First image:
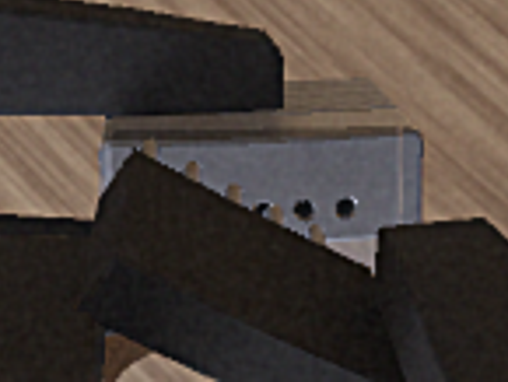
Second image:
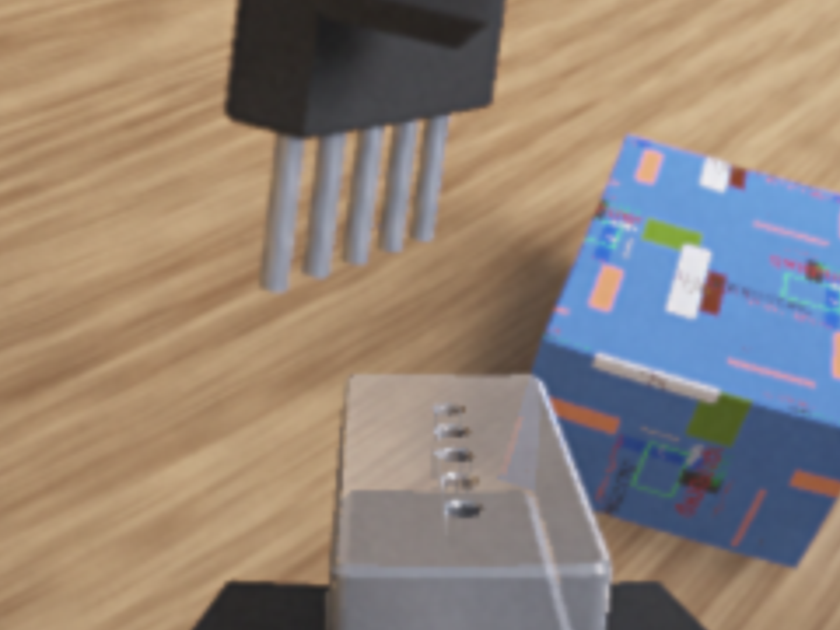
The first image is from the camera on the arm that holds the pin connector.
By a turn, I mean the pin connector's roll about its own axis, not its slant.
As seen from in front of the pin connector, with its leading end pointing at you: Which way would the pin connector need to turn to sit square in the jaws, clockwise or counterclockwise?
Clockwise
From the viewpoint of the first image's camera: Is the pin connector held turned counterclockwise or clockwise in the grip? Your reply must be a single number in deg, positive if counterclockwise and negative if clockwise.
-31
